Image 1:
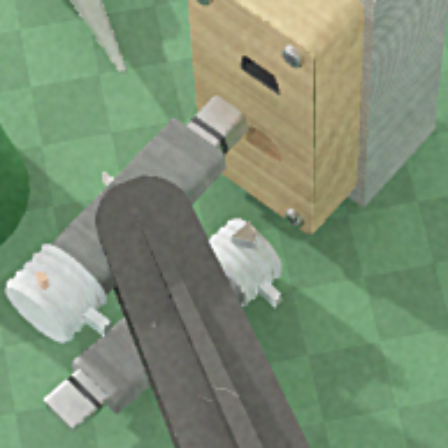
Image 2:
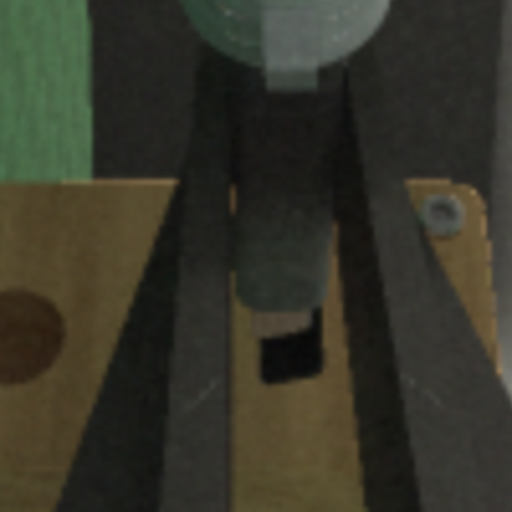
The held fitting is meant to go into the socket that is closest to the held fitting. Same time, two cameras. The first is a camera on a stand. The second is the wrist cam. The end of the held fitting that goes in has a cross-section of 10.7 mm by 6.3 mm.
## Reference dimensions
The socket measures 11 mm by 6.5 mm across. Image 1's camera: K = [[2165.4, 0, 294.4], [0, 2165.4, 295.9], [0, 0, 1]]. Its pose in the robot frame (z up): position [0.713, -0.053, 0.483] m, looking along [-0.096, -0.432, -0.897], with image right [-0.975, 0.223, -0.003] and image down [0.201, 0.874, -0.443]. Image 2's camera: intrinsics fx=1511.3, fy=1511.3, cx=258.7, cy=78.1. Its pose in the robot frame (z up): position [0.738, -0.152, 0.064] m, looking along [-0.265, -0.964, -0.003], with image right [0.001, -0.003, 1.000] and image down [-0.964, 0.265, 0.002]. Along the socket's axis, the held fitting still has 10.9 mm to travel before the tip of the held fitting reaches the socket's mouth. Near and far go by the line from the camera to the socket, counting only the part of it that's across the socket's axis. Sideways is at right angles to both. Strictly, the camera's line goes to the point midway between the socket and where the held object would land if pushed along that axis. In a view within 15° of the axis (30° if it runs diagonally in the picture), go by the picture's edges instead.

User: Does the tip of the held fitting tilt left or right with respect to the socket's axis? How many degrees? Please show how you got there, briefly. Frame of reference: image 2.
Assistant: Tip at (279, 295)
30 mm back along its center line: (282, 138)
If it were straight, that would be at (282, 138)
The difference has a component of 0.0 px left
At about 10.94 px/mm, that's 0.0 / 10.94 = 0.0 mm
Its back end leans asin(0.0 / 30) = 0° that way
Final answer: 0 degrees
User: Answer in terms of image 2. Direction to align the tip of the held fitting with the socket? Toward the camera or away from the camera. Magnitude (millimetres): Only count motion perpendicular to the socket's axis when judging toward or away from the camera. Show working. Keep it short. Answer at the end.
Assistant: Image 2: tip at (279, 295), socket at (290, 337)
Image 1: tip at (231, 110), socket at (259, 73)
Let g be the gap along the axis, d the offset away from image 2's camera, and s the offset to the right in image 2
s ≈ -1.4 mm
In image 2 it looks 4.4 mm out along the axis: 0.45 g + 0.89 d + 0.01 s = 4.4
In image 1 it looks 10.4 mm out along the axis: 0.92 g + 0.14 d - 0.38 s = 10.4
Solving: g = 10.8 mm, d = -0.5 mm
Final answer: Away, 0.5 mm
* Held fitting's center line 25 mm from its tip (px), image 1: (158, 186)
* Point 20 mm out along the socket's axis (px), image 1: (202, 133)
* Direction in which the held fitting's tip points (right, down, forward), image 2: [0.00, 0.59, 0.80]
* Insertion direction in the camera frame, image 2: [0.00, 0.59, 0.80]
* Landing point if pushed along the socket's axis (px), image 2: (278, 341)
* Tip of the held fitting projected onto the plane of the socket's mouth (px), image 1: (261, 78)
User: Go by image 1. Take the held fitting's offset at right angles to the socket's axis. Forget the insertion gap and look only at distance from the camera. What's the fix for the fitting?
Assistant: Move it toward the camera.
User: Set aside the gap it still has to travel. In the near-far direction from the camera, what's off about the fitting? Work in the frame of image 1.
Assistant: It's too far from the camera.
